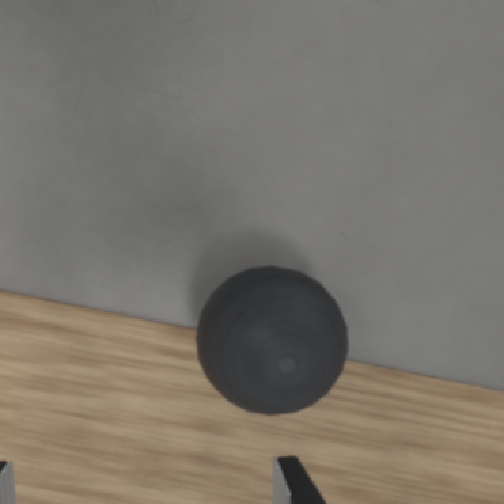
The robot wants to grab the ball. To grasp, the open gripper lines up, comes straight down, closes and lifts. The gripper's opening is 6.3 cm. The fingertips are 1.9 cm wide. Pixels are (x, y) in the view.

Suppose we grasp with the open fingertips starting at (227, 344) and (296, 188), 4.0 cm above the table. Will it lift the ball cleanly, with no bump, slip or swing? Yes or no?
No
